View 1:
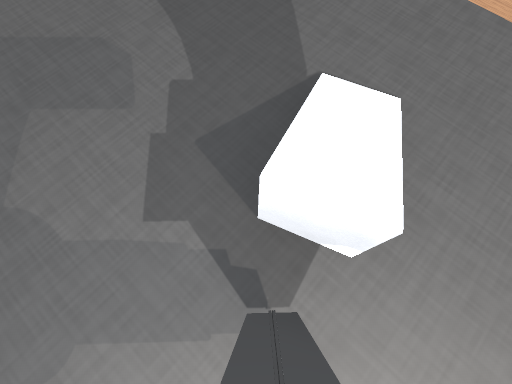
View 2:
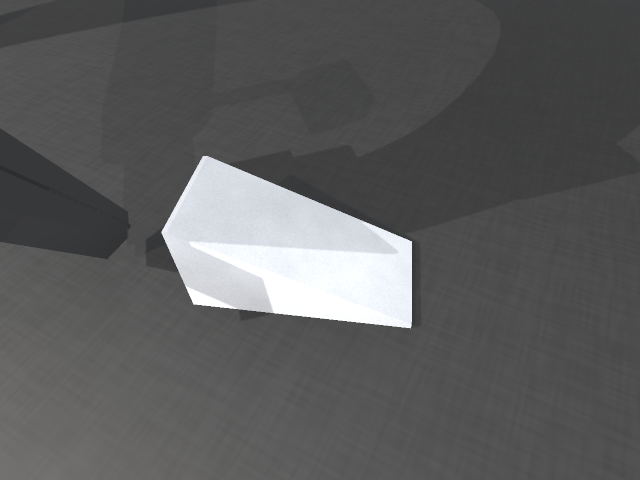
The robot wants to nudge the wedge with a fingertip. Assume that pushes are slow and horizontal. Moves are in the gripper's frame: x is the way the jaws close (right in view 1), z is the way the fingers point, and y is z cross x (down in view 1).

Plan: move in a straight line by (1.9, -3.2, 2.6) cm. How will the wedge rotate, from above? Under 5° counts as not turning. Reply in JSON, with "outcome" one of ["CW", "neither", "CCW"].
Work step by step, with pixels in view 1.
The push goes from (271, 328) to (313, 216).
In view 1, it goes mostly up.
The center of mass is at (334, 162).
The push's line passes through the center of mass.
Pushing up, through the center of mass, slides it with almost no turn.
Answer: {"outcome": "neither"}
